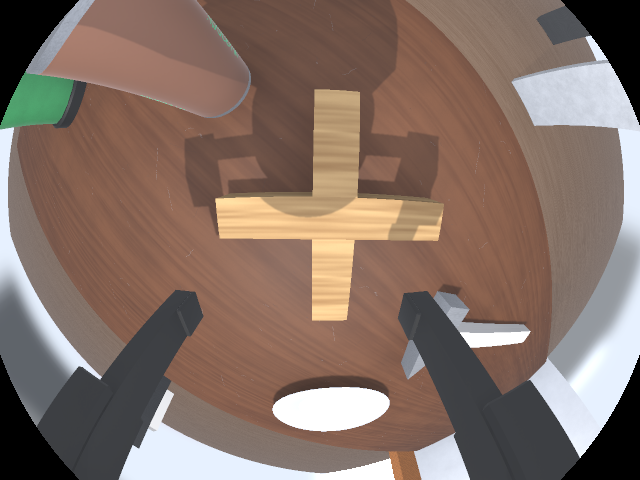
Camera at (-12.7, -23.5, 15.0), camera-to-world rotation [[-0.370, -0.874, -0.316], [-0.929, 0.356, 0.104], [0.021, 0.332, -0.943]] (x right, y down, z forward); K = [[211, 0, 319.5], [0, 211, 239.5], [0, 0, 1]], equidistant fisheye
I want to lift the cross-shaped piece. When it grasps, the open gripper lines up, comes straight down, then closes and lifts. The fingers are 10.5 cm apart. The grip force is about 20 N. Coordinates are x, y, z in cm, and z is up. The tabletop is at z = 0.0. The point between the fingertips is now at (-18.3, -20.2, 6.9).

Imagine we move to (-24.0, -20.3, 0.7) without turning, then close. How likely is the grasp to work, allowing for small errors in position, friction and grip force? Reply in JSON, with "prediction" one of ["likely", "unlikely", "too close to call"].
{"prediction": "too close to call"}
